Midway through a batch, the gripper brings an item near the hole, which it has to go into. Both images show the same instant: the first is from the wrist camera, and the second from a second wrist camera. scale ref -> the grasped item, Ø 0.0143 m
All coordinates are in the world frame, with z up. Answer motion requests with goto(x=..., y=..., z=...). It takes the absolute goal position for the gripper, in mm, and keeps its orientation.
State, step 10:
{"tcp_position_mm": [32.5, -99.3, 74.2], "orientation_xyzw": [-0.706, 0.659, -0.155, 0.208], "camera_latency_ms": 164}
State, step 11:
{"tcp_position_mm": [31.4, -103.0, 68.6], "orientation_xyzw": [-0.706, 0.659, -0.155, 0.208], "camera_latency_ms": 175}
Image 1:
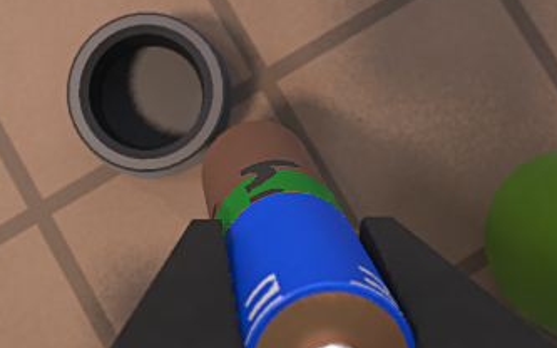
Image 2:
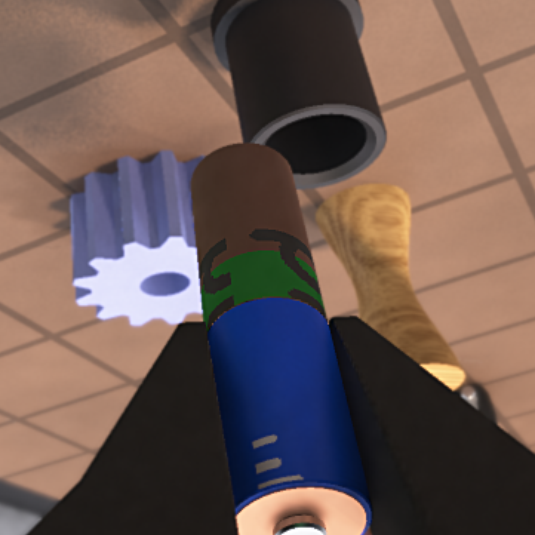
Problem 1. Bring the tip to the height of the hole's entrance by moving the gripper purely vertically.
goto(x=31.4, y=-103.0, z=56.6)
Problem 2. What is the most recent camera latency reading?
175 ms
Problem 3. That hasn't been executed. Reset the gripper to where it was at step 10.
goto(x=32.5, y=-99.3, z=74.2)
